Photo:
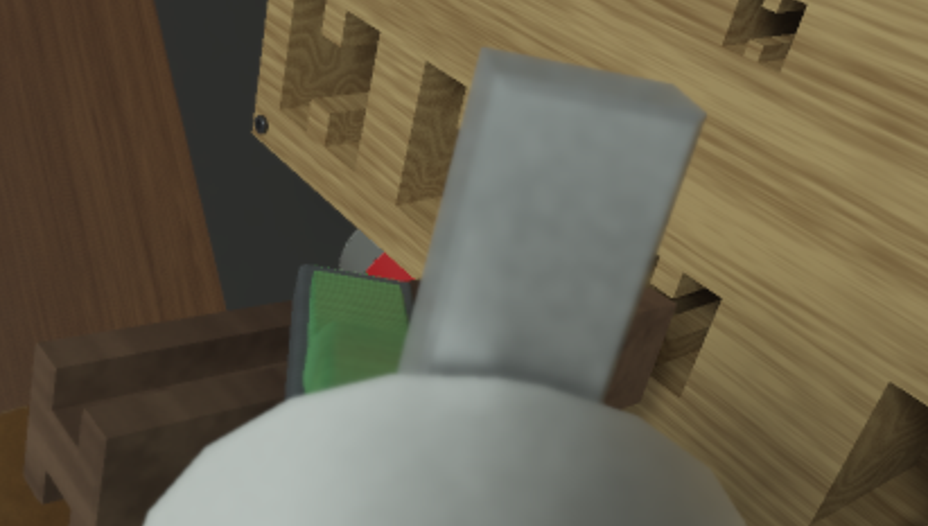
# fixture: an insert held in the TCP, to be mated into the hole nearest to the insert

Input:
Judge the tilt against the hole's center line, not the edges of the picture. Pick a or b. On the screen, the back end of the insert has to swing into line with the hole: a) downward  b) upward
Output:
a
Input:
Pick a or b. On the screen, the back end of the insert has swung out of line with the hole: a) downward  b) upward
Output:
b
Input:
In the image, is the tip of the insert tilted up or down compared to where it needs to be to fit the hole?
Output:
down
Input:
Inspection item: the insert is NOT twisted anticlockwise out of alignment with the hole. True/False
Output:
False
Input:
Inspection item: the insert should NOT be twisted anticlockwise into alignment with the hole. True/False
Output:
True
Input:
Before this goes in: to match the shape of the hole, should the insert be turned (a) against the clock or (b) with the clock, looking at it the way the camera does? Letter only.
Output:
b
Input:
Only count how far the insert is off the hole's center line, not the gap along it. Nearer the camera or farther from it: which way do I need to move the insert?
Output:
Farther from it.
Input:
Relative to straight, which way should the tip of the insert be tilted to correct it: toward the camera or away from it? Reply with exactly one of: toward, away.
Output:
toward
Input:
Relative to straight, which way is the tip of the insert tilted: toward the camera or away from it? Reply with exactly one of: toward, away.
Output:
away
